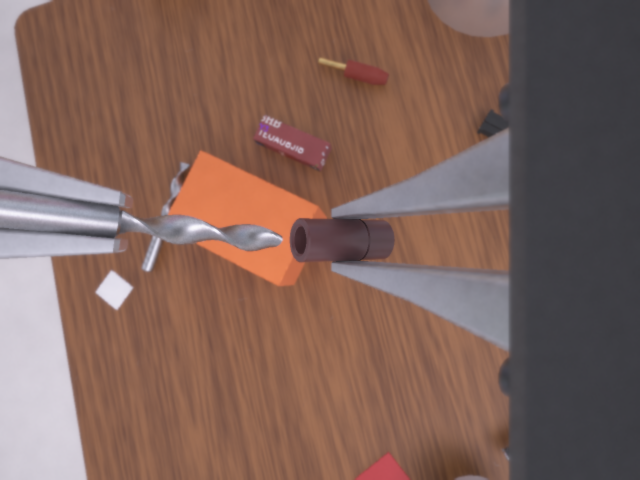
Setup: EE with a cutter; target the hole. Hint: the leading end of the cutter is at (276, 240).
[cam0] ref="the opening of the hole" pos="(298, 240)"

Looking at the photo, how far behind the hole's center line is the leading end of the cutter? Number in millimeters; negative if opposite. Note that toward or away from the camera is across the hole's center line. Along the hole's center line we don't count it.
3.9

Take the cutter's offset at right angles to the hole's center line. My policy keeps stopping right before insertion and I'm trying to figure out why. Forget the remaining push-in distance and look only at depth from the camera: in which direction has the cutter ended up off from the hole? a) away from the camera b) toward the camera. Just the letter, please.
a

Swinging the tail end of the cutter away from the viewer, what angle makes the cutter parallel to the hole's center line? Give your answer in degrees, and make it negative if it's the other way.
4

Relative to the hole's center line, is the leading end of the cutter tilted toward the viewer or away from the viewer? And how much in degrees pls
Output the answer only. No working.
4 degrees away

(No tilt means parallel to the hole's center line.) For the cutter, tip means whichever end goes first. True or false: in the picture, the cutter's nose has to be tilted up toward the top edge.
True
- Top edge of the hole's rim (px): (298, 226)
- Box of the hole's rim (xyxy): [292, 226, 305, 254]
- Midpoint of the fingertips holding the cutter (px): (126, 223)
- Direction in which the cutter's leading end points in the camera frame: [0.82, 0.10, 0.56]
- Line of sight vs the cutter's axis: 62 degrees
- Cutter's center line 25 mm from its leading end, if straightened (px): (178, 241)
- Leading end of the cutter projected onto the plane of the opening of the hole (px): (292, 240)
